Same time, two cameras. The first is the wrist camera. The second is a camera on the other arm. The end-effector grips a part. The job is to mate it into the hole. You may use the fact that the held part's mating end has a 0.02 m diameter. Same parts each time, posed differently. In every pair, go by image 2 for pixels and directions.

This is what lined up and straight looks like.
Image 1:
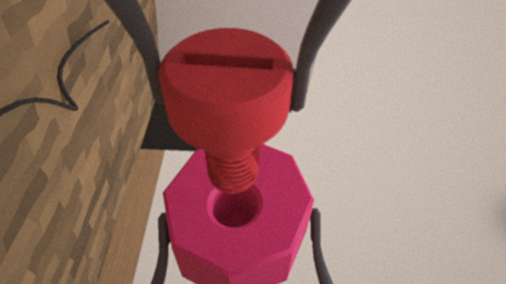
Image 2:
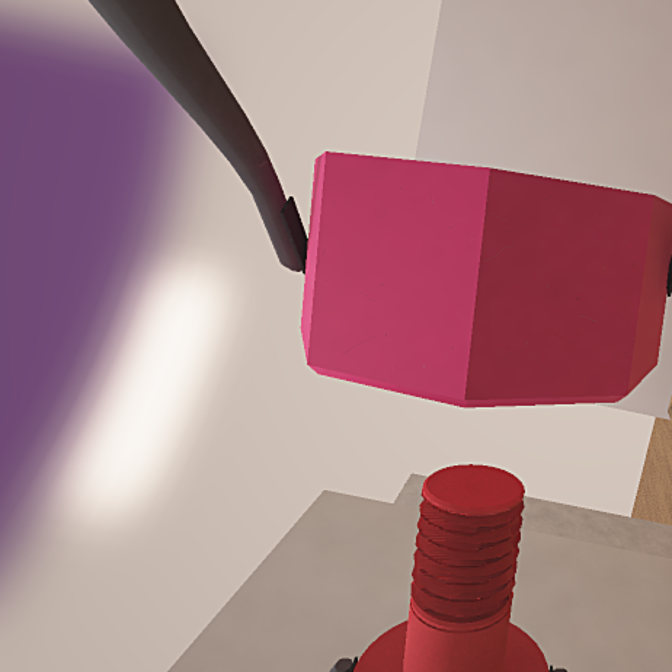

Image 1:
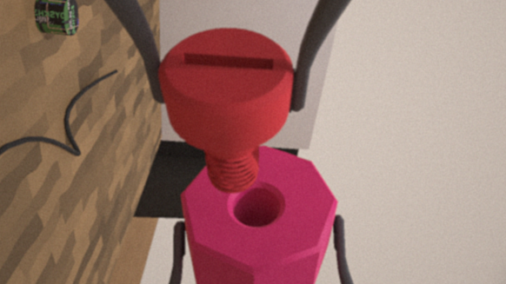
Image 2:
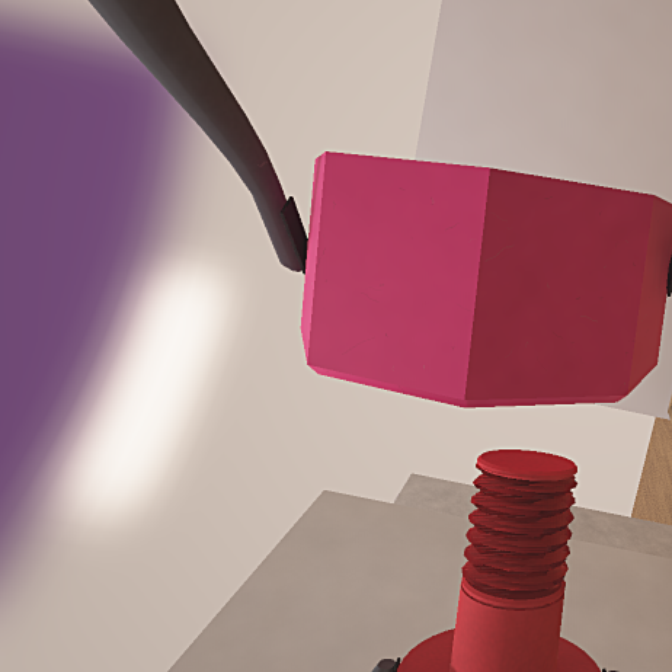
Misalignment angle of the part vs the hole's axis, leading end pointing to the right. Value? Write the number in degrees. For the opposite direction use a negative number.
0

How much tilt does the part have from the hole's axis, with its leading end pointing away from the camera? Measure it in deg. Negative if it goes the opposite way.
11

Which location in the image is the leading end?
(528, 459)

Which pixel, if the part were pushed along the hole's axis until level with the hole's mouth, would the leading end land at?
(539, 366)

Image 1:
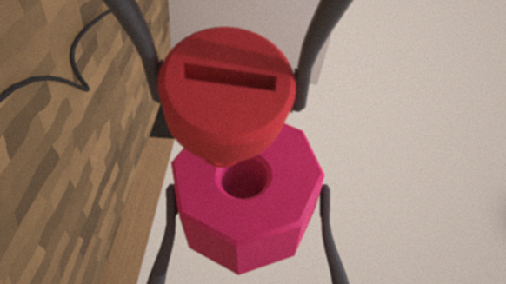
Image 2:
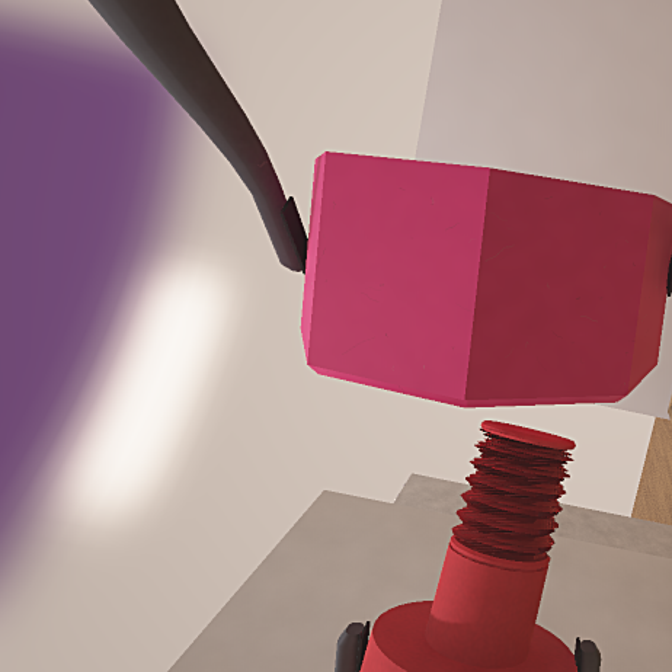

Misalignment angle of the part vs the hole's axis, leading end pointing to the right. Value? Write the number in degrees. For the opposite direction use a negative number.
8

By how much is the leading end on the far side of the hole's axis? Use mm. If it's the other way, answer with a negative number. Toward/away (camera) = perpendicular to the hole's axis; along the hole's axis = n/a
4

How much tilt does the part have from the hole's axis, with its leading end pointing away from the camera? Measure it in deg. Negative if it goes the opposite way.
16

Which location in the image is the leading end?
(529, 430)

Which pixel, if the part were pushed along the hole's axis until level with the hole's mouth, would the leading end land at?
(538, 360)

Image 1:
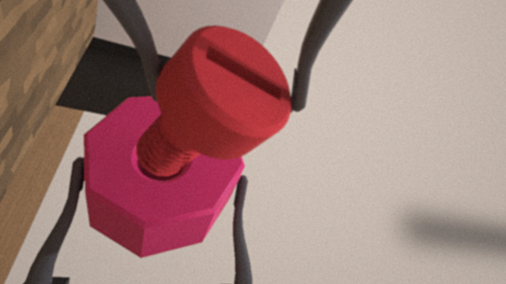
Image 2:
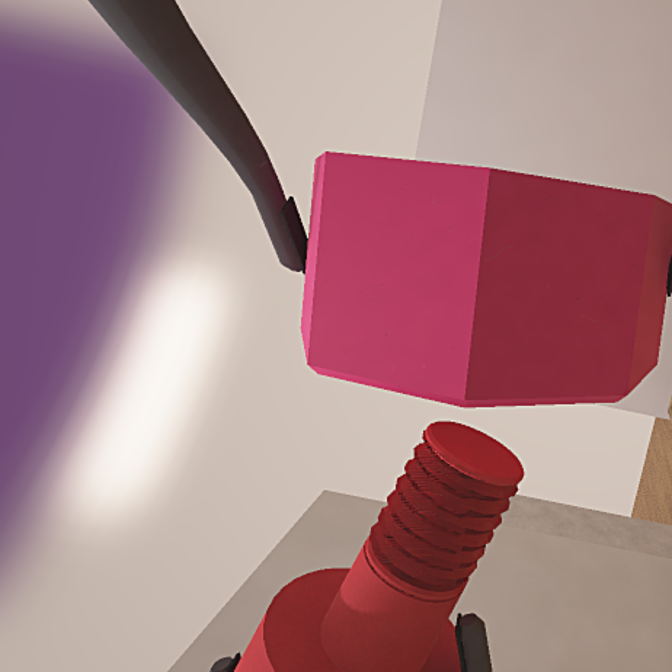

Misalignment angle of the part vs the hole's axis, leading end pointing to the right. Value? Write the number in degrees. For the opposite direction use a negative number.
22

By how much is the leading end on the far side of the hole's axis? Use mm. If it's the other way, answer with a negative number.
-7

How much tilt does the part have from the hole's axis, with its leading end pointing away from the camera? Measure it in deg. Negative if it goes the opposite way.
1

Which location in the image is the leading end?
(477, 447)

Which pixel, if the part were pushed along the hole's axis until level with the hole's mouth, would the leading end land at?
(486, 370)

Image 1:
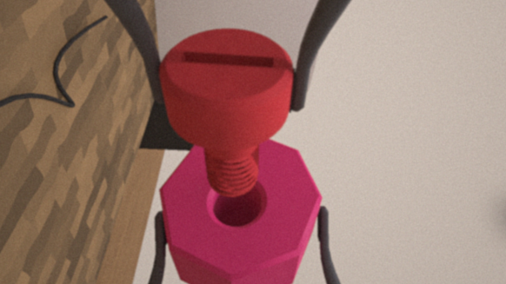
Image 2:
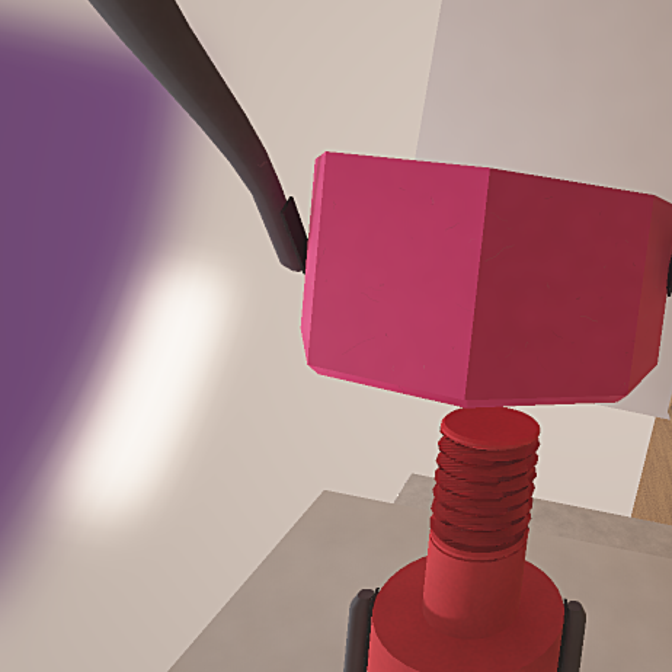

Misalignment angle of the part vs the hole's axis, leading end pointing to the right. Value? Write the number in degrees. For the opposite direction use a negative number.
0

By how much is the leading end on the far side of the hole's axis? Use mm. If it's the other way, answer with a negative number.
3

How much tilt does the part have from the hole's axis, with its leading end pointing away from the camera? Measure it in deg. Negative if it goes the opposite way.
-3

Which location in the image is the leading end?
(491, 422)

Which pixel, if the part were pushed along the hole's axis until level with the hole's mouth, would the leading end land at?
(499, 357)
